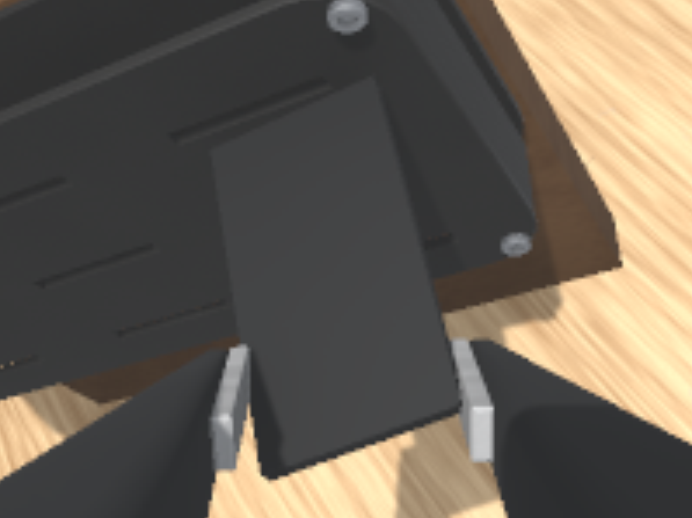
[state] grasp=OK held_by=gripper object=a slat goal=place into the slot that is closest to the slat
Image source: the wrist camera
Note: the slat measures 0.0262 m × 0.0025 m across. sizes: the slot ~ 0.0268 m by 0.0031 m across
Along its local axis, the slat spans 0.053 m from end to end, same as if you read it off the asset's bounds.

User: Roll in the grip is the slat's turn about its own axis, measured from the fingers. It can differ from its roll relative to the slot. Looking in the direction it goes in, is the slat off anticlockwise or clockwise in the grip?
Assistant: anticlockwise
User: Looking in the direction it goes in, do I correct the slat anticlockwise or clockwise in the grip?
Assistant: clockwise
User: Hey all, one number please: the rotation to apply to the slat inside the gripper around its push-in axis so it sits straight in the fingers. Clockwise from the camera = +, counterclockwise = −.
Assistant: 22.2°
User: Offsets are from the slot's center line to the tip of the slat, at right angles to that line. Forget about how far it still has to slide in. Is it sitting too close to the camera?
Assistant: Yes
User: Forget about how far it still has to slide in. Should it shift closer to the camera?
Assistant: No
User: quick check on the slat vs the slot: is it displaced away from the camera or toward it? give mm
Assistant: toward the camera, 2.8 mm
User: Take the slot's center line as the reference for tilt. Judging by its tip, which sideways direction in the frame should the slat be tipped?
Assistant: Right
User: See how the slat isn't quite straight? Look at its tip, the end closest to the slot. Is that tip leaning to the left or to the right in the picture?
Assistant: Left
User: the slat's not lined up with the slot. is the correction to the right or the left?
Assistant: to the left
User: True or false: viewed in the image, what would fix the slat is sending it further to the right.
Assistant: False
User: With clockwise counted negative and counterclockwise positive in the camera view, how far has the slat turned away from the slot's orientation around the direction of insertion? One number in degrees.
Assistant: -4.5°
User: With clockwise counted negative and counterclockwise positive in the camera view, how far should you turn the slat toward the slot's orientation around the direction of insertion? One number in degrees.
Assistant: +4.5°
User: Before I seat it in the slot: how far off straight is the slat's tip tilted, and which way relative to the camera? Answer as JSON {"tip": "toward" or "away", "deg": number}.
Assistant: {"tip": "away", "deg": 5.8}
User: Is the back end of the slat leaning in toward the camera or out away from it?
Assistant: toward
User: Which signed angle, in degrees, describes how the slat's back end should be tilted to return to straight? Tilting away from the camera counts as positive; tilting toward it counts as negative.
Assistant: +5.8°
